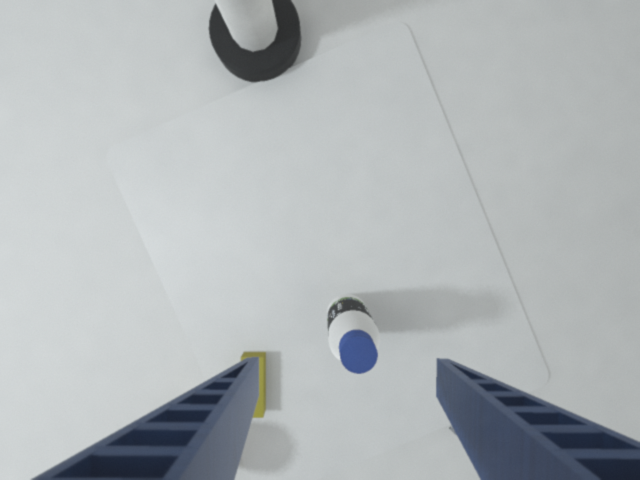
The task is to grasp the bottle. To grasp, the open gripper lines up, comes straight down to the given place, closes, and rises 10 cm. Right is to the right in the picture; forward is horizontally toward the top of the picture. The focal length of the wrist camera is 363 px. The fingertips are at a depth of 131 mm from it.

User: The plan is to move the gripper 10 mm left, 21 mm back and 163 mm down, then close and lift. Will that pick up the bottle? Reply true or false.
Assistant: false

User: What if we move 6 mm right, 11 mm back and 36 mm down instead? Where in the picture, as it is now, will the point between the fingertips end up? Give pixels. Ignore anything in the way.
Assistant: (354, 366)

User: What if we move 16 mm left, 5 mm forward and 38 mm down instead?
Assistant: (307, 331)

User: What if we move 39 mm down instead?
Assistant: (341, 341)

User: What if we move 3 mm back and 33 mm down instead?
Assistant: (342, 351)
